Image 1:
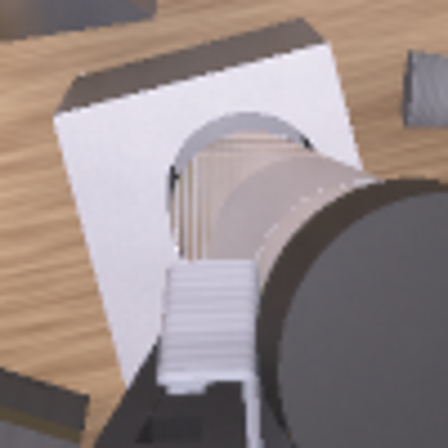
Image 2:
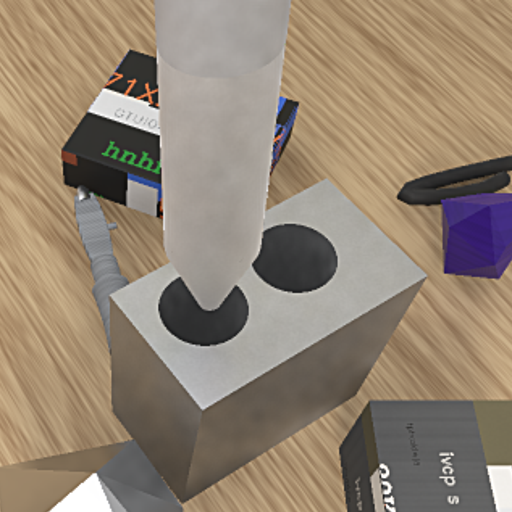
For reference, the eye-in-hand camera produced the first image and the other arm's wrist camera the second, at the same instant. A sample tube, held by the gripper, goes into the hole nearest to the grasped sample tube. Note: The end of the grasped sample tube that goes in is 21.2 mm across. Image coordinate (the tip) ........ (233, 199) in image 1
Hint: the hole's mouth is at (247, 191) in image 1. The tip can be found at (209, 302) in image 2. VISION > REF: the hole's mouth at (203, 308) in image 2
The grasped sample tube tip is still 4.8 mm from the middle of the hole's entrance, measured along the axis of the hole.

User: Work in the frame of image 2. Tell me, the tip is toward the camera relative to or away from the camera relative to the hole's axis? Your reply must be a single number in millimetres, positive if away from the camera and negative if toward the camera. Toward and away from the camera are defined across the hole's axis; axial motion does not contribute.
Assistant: -1.7
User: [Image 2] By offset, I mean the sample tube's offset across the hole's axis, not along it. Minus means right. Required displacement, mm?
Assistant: 1.3 mm
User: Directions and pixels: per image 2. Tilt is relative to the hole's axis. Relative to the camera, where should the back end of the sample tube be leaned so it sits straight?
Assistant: Toward the camera
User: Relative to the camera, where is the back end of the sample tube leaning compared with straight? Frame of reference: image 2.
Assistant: Away from the camera
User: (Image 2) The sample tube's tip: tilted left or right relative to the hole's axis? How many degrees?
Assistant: 5.5 degrees right
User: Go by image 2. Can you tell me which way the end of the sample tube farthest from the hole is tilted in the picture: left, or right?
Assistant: Left
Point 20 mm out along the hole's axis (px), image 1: (252, 214)
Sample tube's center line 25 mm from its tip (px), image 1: (258, 218)
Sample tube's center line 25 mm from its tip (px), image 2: (213, 221)
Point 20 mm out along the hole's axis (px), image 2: (213, 252)
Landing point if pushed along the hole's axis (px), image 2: (207, 314)
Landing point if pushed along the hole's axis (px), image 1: (232, 194)
